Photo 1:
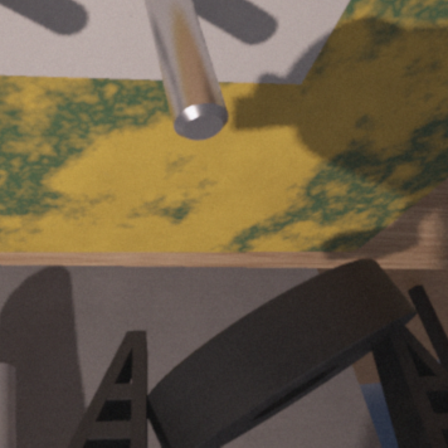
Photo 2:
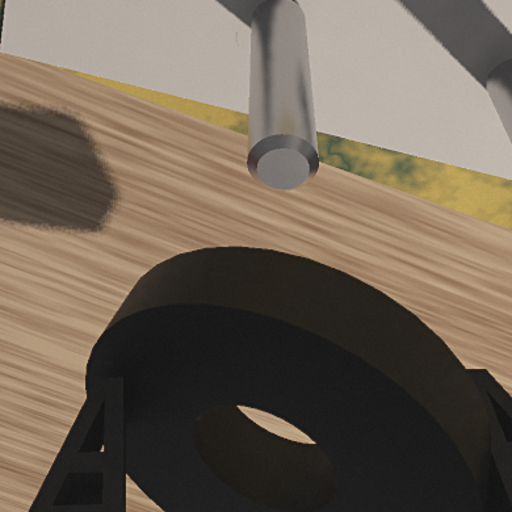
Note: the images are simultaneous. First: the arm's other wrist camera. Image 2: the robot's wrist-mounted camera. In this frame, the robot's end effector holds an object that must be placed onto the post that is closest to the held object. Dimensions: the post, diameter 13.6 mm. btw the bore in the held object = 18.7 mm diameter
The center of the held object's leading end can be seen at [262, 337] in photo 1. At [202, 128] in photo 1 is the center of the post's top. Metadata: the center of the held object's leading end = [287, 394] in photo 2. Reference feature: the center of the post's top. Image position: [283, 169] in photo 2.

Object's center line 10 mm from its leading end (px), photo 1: [294, 388]
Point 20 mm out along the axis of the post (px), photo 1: [222, 198]
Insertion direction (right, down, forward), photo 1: [-0.17, -0.79, 0.59]
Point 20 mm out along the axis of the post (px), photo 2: [285, 242]
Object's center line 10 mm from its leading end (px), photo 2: [263, 455]
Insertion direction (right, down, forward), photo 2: [0.13, -0.56, 0.82]
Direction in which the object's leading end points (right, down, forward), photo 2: [0.43, -0.49, 0.75]
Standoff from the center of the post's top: 50.3 mm
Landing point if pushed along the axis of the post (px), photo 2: [280, 166]
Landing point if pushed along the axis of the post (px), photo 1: [204, 129]
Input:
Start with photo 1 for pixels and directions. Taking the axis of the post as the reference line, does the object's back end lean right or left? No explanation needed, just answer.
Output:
Right
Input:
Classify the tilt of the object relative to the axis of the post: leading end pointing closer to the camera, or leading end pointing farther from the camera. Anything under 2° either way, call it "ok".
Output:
Closer
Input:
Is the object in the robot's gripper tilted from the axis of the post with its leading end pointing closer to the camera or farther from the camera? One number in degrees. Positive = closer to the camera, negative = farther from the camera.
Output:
5
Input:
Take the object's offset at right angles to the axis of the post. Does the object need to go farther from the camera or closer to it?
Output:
Closer to the camera, by 0.8 mm.
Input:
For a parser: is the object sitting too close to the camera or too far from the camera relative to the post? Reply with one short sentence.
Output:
It is too far from the camera.
